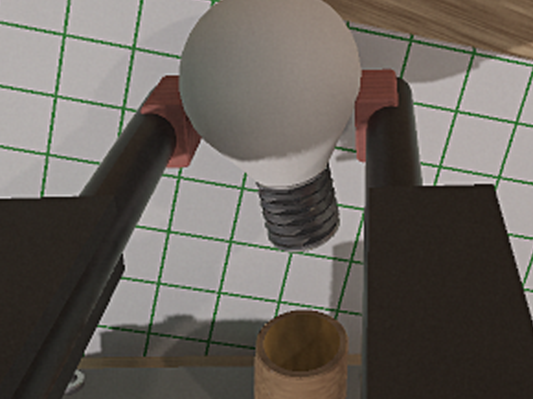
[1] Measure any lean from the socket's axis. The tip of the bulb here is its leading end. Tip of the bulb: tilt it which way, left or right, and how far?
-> 12° to the left
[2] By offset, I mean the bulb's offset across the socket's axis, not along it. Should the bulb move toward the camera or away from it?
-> toward
